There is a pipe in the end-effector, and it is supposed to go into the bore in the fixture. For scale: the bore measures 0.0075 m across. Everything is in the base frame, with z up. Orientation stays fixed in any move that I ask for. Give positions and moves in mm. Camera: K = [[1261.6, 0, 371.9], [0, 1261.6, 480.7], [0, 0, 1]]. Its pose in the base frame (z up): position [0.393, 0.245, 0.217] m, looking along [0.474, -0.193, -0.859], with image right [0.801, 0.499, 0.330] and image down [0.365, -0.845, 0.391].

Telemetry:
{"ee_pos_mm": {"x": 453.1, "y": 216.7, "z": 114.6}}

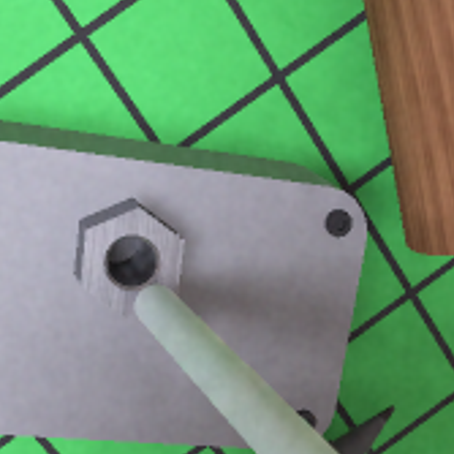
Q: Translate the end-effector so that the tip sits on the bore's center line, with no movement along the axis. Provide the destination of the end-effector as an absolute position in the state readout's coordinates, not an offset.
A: {"x": 447.8, "y": 220.4, "z": 114.6}
